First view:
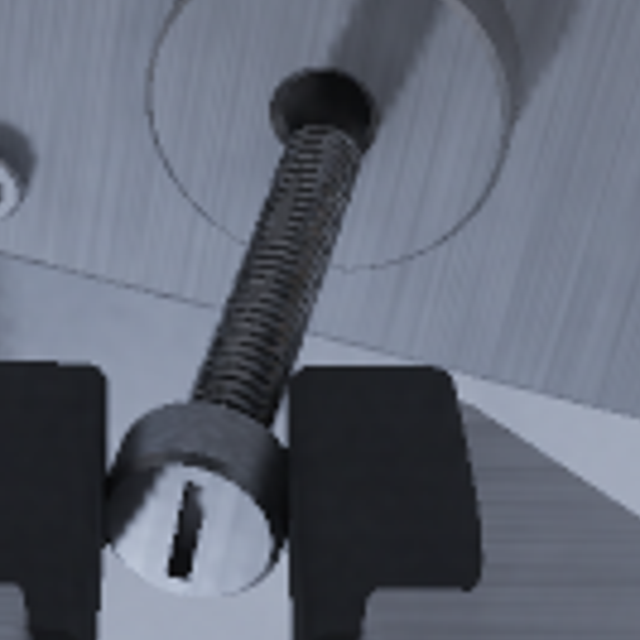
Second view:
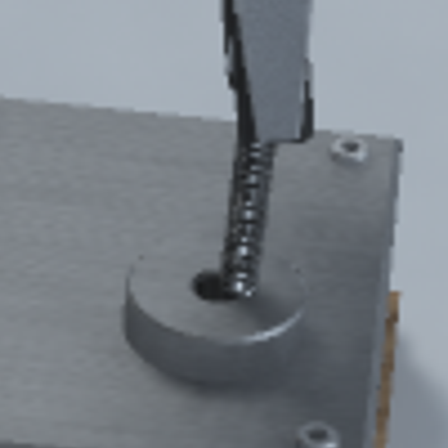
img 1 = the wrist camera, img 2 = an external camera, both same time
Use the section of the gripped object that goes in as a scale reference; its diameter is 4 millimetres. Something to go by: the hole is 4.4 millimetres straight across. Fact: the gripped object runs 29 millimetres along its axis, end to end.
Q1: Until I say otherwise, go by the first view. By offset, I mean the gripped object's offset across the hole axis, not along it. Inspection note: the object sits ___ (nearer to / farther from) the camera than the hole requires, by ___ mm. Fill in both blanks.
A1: Farther from, 2 mm

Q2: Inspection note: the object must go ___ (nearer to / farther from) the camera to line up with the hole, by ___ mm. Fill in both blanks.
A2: Nearer to, 2 mm

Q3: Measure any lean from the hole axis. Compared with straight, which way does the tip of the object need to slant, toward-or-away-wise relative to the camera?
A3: Away from the camera

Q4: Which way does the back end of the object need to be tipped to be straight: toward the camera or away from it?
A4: The back end needs to be tipped toward the camera.
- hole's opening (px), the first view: (324,116)
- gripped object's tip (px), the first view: (322,156)
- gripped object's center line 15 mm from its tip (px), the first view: (260,330)
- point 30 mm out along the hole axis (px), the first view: (187,481)
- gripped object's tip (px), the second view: (238,284)
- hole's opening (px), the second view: (217,286)
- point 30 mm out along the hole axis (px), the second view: (237,27)
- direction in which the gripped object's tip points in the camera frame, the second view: [-0.11, 0.92, 0.39]
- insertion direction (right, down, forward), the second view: [-0.07, 0.92, 0.38]
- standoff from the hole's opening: 0.000 m
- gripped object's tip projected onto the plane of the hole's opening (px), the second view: (238,286)
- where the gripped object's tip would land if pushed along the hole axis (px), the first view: (323,154)

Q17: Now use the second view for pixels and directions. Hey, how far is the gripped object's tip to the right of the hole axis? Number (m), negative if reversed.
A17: +0.002
